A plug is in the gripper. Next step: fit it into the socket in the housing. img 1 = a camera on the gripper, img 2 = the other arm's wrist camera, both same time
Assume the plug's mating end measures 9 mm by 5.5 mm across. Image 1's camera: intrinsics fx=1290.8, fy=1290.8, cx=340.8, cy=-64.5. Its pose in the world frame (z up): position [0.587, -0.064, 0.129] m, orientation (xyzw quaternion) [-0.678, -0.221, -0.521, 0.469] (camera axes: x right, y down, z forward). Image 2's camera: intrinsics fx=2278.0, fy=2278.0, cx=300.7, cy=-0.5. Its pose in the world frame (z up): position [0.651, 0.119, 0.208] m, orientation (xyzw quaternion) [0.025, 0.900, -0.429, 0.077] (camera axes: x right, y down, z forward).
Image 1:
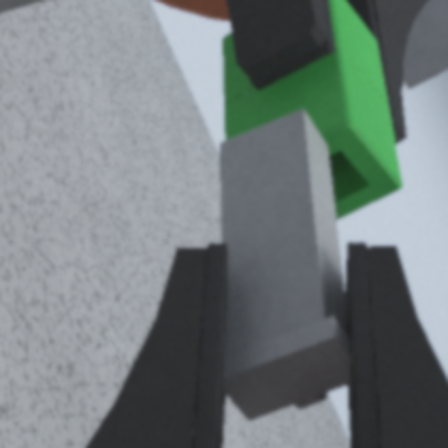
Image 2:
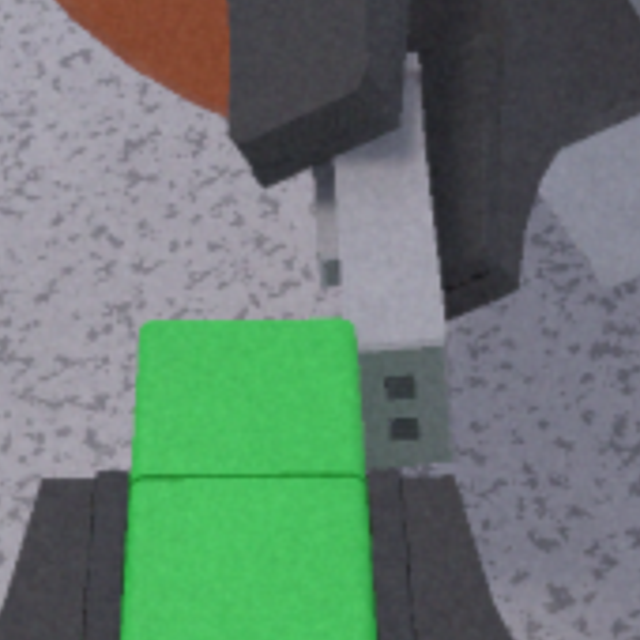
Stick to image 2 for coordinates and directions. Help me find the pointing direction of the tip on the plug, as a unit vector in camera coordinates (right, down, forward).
[0.02, 0.52, -0.85]
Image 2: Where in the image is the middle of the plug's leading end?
(402, 408)
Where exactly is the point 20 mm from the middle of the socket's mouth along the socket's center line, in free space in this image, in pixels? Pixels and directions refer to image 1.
(332, 350)
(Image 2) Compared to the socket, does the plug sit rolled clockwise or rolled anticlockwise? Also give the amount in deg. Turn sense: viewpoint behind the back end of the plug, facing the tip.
clockwise, 6.0 degrees
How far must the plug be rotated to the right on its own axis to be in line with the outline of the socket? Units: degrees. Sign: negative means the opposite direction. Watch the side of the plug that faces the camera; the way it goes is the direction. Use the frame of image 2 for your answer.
6.0
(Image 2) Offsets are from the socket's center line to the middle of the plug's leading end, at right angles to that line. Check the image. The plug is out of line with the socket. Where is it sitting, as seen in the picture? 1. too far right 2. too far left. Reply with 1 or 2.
1
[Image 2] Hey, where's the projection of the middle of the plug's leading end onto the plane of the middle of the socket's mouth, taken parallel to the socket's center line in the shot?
(403, 418)
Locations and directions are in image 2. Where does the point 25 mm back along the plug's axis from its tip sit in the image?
(378, 146)
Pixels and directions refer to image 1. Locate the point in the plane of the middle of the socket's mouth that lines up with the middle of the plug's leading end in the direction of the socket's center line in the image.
(273, 136)
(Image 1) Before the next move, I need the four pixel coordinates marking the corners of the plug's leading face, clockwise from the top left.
(219, 140), (303, 106), (327, 143), (245, 176)
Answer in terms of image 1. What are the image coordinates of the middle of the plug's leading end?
(273, 142)
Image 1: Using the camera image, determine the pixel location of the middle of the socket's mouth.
(315, 187)
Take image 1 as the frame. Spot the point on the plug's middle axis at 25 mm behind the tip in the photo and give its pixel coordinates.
(288, 354)
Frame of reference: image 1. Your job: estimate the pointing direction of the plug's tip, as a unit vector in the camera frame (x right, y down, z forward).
[-0.09, -0.56, 0.82]
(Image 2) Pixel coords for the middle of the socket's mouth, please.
(248, 422)
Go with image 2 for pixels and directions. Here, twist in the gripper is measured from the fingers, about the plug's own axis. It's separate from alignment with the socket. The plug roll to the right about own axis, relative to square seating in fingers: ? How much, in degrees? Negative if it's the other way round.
25.9
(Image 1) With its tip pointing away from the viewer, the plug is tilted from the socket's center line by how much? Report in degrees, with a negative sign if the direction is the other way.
0.0
